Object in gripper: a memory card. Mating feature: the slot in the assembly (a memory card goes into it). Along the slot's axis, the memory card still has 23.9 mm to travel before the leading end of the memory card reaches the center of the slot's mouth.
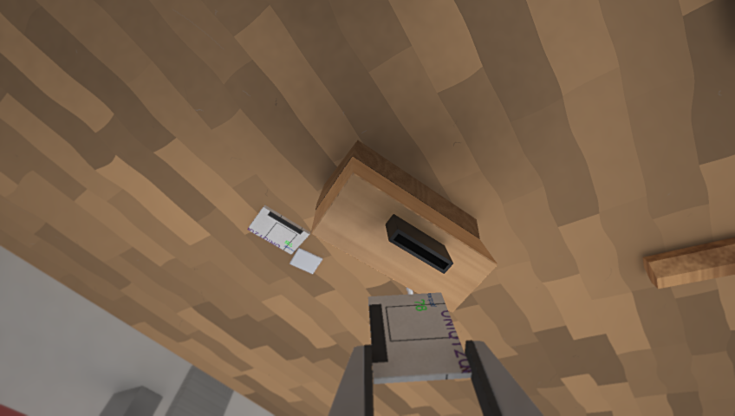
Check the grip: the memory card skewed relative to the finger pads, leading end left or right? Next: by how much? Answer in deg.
Left, 1 degree
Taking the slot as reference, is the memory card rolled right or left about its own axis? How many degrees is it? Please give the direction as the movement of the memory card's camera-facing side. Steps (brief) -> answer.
Across its leading end, its midline runs from (368, 298) to (440, 294)
Matched to the slot, that would run from (374, 280) to (432, 312)
So it's rolled about 37° left
Final answer: Left, 37 degrees
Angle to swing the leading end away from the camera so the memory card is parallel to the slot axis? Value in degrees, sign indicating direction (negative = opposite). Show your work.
If it were straight, the memory card would be seen about 39° from end-on
It's seen about 38° from end-on
Its tail end leans 39 - 38 = 1° toward the camera, so its leading end points away from the camera
Final answer: -1
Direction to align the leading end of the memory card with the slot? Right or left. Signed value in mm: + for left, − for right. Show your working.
Leading end at (404, 296), slot at (421, 252)
Gap along the axis ≈ 23.9 mm
Pushed straight in, it lands at (395, 258)
Its miss has a component of 26.7 px left
Scale that way ≈ 2.56 px/mm
Offset = 26.7 / 2.56 = 10.4 mm
Final answer: -10.4
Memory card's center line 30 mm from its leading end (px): (421, 371)
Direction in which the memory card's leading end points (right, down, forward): [-0.04, -0.38, 0.92]
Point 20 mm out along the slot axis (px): (433, 282)
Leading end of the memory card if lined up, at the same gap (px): (435, 289)
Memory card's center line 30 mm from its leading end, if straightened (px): (422, 373)
